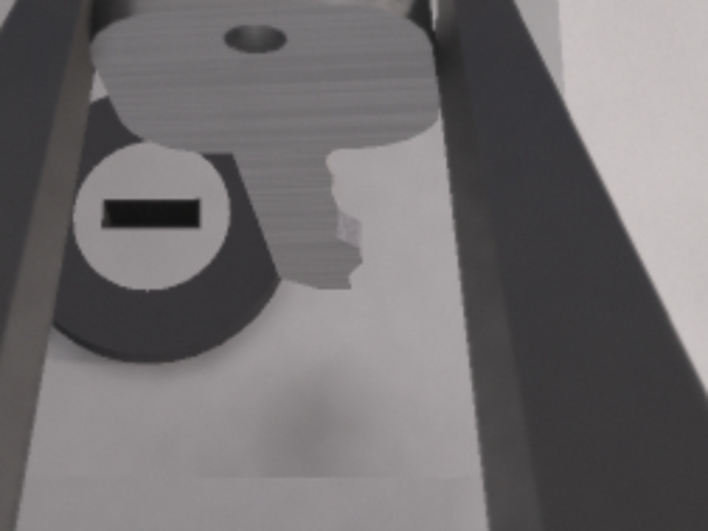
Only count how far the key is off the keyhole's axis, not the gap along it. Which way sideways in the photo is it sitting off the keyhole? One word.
right

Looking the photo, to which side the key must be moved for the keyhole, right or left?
Left

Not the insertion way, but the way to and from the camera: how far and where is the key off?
14.7 mm too close to the camera

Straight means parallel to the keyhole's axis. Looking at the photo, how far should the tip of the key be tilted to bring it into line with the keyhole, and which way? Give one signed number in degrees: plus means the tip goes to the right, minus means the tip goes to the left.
-4°
